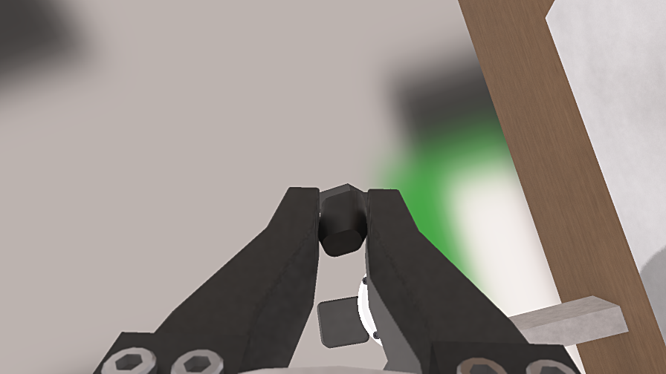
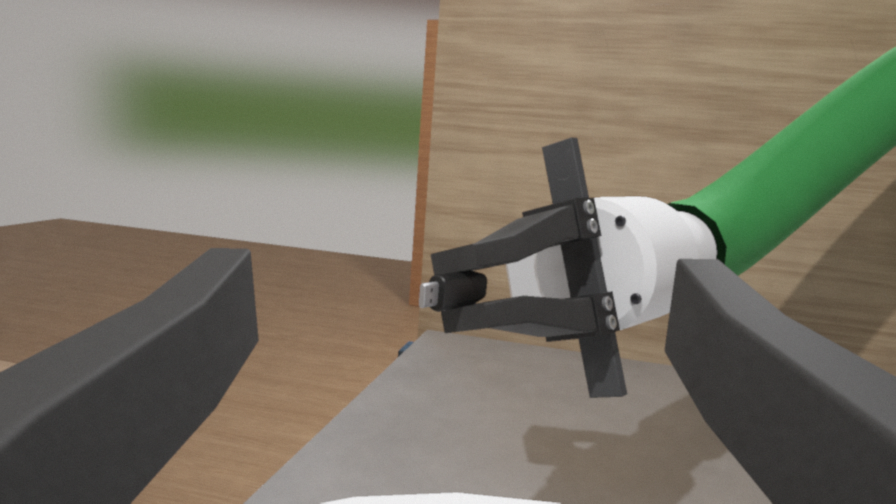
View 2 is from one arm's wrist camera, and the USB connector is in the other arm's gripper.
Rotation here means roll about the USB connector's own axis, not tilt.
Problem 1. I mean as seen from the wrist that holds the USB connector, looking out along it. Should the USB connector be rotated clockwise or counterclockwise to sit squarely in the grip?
clockwise
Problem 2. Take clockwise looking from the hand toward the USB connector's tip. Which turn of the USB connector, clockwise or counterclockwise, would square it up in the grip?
clockwise
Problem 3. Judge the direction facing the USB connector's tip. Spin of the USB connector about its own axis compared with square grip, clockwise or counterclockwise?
clockwise
